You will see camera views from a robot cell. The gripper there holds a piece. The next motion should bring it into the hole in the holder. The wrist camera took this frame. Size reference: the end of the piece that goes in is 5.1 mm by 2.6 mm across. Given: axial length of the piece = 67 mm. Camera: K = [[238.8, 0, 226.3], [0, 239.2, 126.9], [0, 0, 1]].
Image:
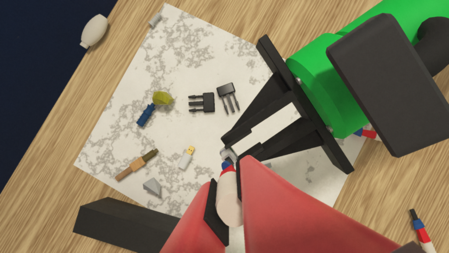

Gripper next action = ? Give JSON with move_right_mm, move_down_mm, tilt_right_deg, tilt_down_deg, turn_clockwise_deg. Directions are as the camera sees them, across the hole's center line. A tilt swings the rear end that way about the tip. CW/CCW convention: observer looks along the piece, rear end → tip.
{"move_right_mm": 0.0, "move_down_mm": 0.0, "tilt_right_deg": 0, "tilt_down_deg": 0, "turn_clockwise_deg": 0}

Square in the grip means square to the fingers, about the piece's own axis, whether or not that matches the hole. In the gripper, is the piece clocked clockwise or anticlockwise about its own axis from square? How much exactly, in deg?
Hard to tell from this view: somewhere between 7° clockwise and 22° anticlockwise. I'd look again from closer, or from another side.

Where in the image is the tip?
(229, 161)

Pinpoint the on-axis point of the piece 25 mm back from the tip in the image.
(230, 173)

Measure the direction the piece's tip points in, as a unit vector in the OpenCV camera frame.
[-0.01, -0.10, 0.99]

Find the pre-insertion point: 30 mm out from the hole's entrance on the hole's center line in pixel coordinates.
(230, 176)

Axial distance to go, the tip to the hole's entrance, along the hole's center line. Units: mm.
Can't tell exactly from nearly end-on: about 0 to 14 mm. A look from the side would help.

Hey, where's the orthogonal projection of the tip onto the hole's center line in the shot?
(229, 161)

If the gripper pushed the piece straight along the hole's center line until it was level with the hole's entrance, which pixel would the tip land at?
(229, 161)

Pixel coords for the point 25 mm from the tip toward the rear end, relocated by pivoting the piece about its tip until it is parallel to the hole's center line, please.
(230, 173)

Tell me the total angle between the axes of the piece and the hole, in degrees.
0
